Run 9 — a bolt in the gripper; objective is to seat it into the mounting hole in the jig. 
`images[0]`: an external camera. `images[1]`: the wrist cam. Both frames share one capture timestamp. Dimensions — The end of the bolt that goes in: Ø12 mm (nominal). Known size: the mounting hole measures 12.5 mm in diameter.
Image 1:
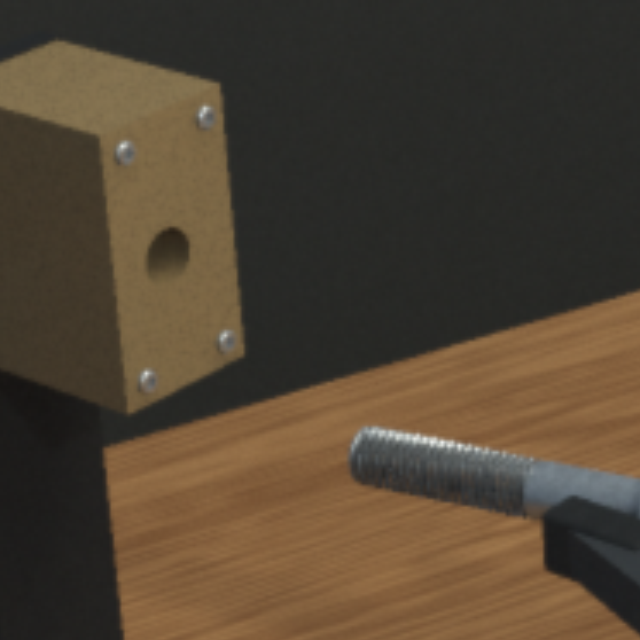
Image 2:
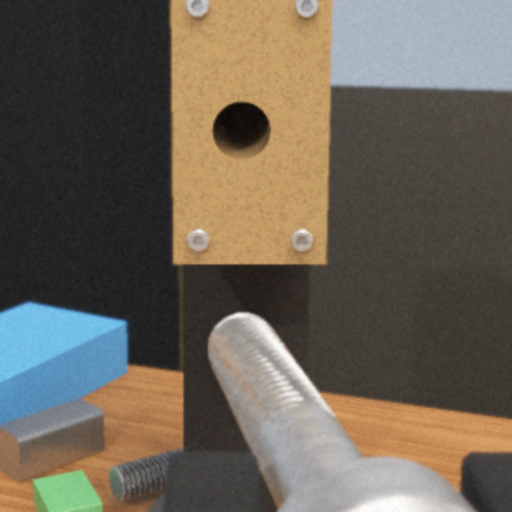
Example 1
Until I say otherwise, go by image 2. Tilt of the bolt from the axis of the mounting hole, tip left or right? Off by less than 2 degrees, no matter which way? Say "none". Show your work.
Tip at [241, 345]
50 mm back along its center line: [321, 483]
If it were straight, that would be at [245, 493]
The difference has a component of 75.9 px right
At about 8.6 px/mm, that's 75.9 / 8.6 = 8.8 mm
Its rear end leans asin(8.8 / 50) = 10° that way, so its tip points left
Answer: Left
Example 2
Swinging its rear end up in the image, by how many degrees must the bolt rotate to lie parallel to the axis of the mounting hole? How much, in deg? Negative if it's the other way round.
-1
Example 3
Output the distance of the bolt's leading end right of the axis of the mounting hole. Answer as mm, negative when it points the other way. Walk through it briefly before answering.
Tip at [241, 345], mounting hole at [241, 130]
Gap along the axis ≈ 51.4 mm
Pushed straight in, it lands at [239, 265]
Its miss has a component of 2.3 px left
Scale that way ≈ 4.59 px/mm
Offset = 2.3 / 4.59 = 0.5 mm
Answer: -0.5
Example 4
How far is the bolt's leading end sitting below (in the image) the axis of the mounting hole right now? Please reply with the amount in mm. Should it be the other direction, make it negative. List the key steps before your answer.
Tip at [241, 345], mounting hole at [241, 130]
Gap along the axis ≈ 51.4 mm
Pushed straight in, it lands at [239, 265]
Its miss has a component of 134.7 px down in the image
Scale that way ≈ 4.51 px/mm
Offset = 134.7 / 4.51 = 29.9 mm
Answer: +29.9
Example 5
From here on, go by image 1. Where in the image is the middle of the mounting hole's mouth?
[167, 257]
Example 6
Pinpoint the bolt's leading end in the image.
[362, 454]
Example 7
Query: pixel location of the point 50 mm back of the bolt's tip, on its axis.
[584, 499]
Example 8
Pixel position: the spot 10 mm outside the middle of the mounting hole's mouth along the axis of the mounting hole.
[202, 268]
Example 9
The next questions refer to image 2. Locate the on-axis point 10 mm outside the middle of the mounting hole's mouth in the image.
[242, 136]
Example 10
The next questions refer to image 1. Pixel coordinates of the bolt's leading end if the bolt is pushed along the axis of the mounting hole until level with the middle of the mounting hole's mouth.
[179, 390]
